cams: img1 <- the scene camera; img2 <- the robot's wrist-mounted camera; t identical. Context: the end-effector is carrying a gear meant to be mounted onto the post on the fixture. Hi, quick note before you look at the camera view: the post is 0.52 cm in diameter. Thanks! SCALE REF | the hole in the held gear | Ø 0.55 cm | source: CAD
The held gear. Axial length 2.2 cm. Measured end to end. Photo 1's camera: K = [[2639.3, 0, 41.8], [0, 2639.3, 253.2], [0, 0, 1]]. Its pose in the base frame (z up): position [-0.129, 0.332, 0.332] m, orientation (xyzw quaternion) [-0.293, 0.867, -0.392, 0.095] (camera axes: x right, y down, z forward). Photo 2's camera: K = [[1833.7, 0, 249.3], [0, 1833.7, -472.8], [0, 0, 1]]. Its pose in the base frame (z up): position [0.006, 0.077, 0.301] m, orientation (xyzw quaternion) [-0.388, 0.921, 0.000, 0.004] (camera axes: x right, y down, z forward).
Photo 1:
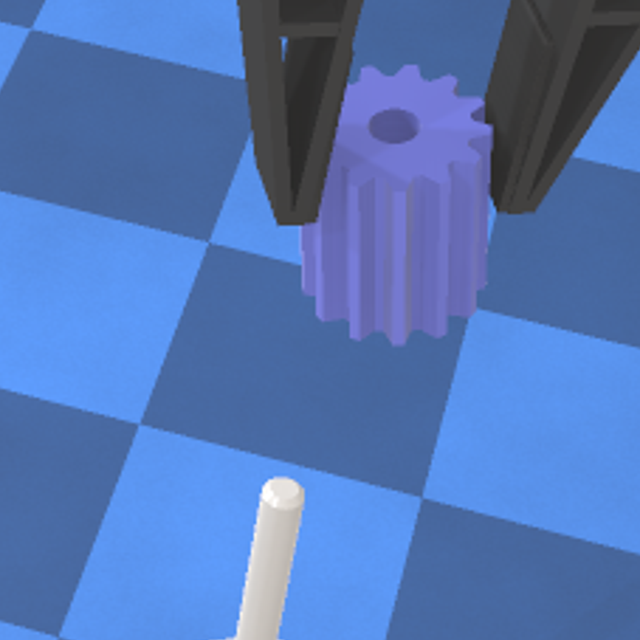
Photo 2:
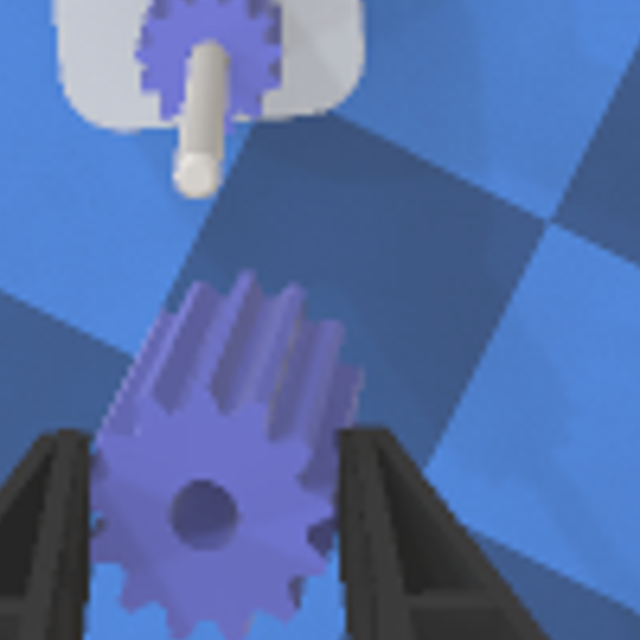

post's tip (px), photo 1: (284, 488)
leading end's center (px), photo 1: (393, 279)
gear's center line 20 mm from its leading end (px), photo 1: (394, 143)
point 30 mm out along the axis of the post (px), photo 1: (318, 308)
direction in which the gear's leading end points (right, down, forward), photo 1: [0.09, 0.72, 0.69]
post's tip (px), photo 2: (197, 178)
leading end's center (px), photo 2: (250, 384)
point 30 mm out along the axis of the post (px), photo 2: (185, 291)
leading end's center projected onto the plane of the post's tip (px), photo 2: (253, 222)
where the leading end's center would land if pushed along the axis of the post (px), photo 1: (343, 513)

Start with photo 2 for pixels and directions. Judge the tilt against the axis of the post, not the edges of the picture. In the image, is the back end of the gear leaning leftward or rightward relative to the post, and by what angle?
Leftward, 9°

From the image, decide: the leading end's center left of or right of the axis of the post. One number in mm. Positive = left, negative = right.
-6

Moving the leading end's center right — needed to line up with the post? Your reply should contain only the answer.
no

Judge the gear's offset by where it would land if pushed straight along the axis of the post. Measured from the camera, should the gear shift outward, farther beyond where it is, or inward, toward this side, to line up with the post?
Inward

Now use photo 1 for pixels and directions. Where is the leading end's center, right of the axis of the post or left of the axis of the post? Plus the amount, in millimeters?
right, 8 mm

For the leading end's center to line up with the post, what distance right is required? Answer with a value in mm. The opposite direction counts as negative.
-8
